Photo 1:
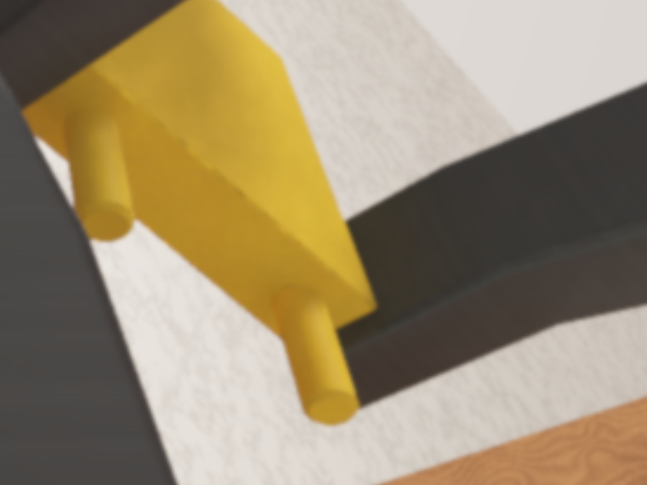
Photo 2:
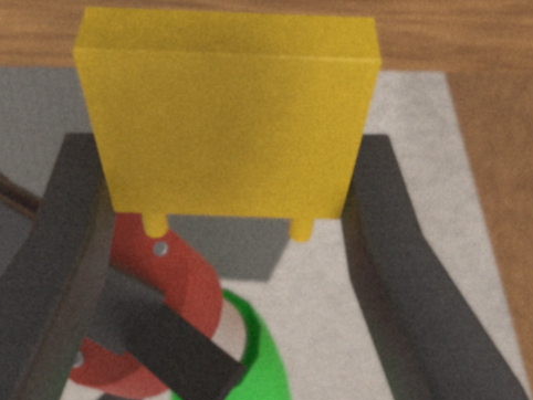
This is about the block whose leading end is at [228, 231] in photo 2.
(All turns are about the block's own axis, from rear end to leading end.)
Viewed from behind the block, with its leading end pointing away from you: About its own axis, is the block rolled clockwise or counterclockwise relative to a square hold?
Clockwise
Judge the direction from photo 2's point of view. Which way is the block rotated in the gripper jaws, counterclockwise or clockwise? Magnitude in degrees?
3° clockwise
